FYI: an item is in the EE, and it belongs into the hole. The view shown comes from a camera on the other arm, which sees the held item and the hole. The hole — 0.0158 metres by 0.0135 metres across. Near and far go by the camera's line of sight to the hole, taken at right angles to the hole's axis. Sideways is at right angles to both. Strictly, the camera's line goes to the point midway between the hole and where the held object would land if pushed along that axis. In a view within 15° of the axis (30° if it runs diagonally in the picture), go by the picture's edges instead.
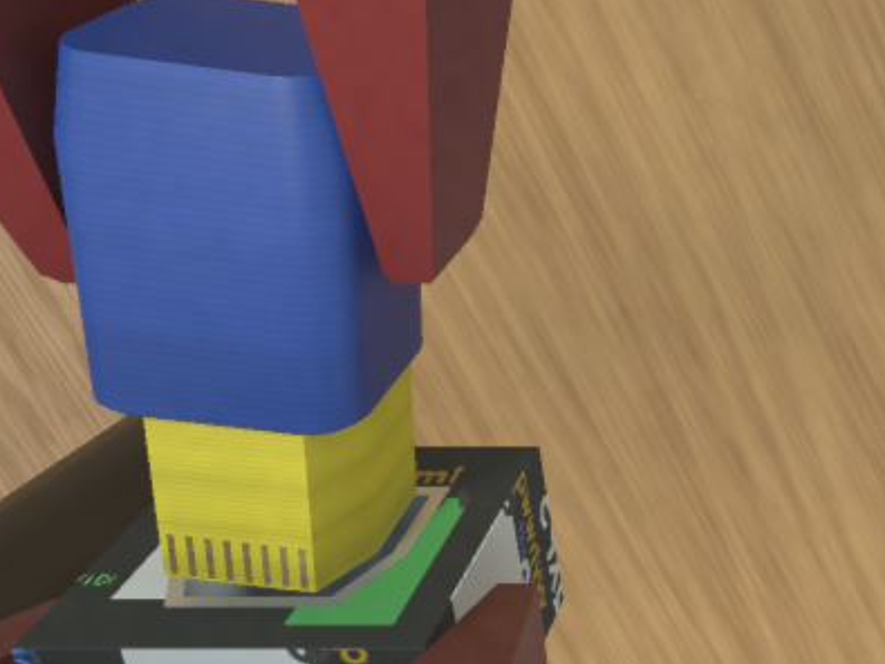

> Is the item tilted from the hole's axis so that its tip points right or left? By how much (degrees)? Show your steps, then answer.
Tip at (282, 533)
30 mm back along its center line: (249, 171)
If it were straight, that would be at (189, 166)
The difference has a component of 56.8 px right
At about 16.59 px/mm, that's 56.8 / 16.59 = 3.4 mm
Its rear end leans asin(3.4 / 30) = 7° that way, so its tip points left
Answer: left, 7 degrees

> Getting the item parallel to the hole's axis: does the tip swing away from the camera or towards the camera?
towards

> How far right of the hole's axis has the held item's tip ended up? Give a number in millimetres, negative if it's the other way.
-0.9

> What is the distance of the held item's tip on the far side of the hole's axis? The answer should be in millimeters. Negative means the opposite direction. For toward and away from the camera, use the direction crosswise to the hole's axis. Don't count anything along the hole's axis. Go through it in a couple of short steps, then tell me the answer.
Tip at (282, 533), hole at (298, 543)
Gap along the axis ≈ 2.1 mm
Pushed straight in, it lands at (288, 555)
Its miss has a component of 8.8 px towards the camera
Scale that way ≈ 6.72 px/mm
Offset = 8.8 / 6.72 = 1.3 mm
Answer: -1.3

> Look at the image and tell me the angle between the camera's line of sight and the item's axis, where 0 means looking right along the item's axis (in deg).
55 degrees

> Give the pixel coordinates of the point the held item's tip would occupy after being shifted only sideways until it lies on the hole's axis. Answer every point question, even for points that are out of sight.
(293, 521)
